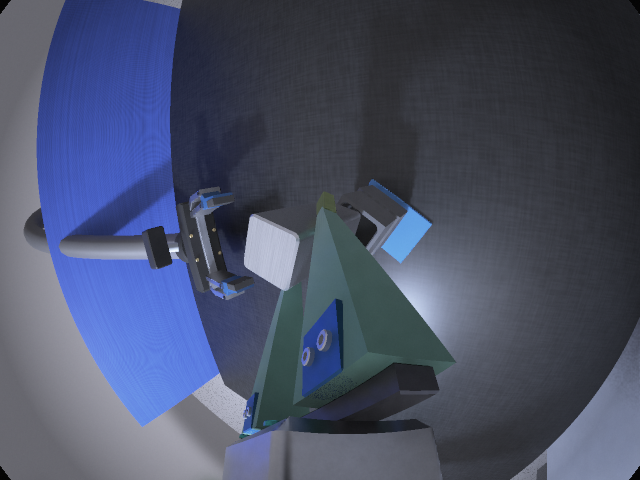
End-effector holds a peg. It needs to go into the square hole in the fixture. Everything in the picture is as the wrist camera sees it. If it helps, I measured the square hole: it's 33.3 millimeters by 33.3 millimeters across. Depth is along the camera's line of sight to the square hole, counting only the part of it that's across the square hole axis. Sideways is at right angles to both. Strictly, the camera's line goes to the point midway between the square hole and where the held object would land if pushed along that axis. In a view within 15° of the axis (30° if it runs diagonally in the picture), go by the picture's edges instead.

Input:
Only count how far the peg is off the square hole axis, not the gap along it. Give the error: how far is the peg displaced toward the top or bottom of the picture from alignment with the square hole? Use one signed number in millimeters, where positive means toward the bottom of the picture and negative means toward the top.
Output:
-8.3 mm
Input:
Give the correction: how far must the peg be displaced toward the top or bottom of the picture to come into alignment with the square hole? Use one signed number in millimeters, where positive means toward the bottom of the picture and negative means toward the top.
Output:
+8.3 mm
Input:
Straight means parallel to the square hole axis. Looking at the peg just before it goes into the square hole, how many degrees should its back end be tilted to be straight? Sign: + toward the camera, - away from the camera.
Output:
-3°
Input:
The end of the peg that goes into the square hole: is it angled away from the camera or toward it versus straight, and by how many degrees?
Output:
Away from the camera, 3°
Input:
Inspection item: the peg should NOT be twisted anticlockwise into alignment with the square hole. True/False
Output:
True
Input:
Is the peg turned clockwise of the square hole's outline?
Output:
No.
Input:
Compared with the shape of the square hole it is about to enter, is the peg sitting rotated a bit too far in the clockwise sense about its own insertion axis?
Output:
No
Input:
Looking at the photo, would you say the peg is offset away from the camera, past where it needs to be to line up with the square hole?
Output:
Yes
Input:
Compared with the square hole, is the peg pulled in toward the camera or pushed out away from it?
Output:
Pushed out
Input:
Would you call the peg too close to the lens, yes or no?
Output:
No
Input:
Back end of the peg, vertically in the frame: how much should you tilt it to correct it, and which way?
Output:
2°, down
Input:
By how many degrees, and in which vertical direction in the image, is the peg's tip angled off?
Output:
2° down
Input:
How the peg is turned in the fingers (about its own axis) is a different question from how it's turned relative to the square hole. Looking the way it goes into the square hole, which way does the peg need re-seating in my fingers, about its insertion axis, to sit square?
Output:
Clockwise
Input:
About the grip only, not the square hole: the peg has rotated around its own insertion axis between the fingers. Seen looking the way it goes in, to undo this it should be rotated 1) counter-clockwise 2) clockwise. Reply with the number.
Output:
2
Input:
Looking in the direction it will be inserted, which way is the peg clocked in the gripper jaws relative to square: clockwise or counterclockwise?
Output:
Counterclockwise
